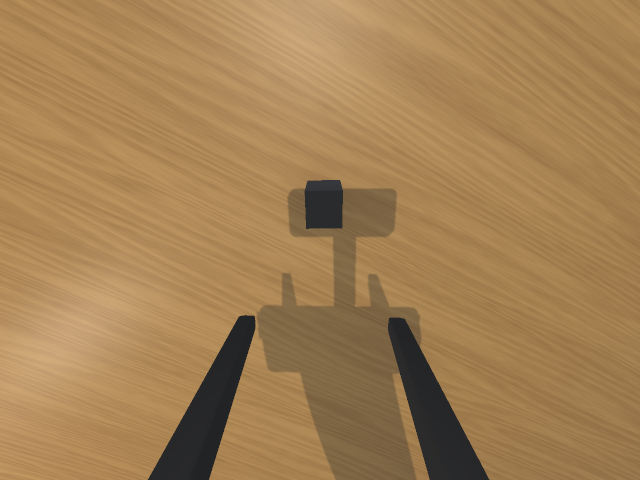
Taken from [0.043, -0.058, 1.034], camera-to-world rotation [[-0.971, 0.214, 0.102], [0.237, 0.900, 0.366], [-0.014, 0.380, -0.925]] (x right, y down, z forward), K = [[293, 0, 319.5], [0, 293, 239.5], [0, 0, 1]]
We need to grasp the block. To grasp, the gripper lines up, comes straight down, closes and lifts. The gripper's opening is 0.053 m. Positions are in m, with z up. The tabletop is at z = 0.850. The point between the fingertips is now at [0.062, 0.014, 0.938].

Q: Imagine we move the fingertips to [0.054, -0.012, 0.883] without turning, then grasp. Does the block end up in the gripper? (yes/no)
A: no

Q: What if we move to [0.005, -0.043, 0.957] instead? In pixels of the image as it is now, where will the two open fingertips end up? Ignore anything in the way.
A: [379, 144] and [594, 146]

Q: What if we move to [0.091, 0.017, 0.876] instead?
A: [232, 268] and [319, 270]

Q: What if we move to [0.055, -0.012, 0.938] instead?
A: [248, 261] and [394, 263]

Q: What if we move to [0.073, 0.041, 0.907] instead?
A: [263, 327] and [362, 329]

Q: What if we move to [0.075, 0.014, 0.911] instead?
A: [242, 290] and [350, 292]

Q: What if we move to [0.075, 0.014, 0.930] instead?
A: [229, 315] and [353, 317]

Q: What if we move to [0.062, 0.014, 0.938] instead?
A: [254, 321] and [387, 323]

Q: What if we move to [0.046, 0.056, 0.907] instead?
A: [319, 340] and [417, 342]
